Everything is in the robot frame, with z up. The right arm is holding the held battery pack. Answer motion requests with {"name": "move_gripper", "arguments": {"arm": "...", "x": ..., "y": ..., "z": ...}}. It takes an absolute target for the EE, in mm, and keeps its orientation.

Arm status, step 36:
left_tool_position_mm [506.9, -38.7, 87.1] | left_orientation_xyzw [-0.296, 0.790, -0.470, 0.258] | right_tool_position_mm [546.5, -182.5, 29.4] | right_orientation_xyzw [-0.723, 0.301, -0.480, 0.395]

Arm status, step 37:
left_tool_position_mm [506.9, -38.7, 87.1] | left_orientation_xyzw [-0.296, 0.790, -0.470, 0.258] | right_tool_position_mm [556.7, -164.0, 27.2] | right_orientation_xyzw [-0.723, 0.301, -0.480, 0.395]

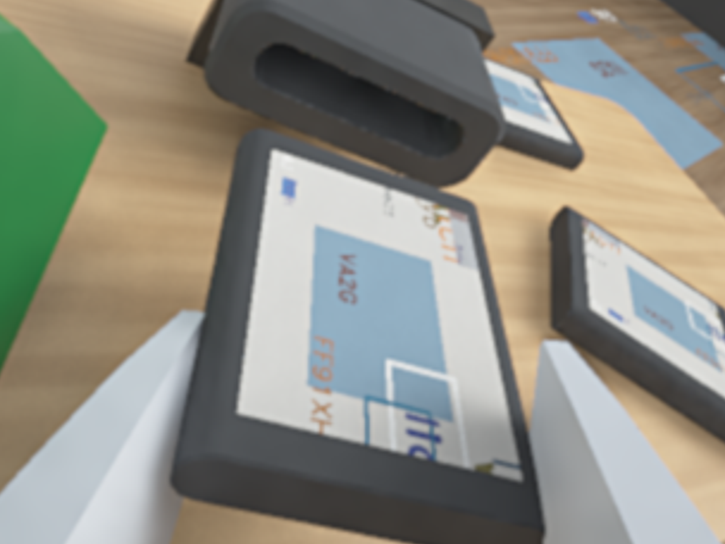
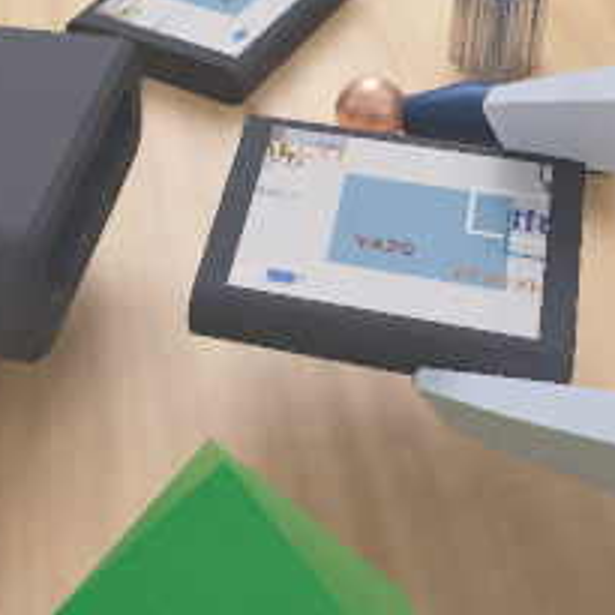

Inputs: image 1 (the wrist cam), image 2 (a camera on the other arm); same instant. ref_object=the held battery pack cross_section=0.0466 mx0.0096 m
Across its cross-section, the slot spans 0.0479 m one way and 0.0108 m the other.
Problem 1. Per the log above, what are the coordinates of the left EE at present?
[506.9, -38.7, 87.1]
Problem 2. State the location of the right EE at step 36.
[546.5, -182.5, 29.4]
